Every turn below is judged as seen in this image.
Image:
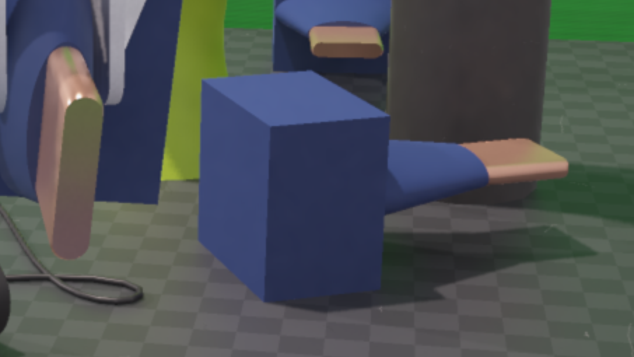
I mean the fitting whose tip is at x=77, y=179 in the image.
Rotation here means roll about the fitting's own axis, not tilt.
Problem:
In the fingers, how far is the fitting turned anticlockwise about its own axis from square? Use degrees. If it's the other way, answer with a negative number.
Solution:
-5
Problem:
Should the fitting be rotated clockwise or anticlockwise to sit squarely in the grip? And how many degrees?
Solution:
5 degrees anticlockwise
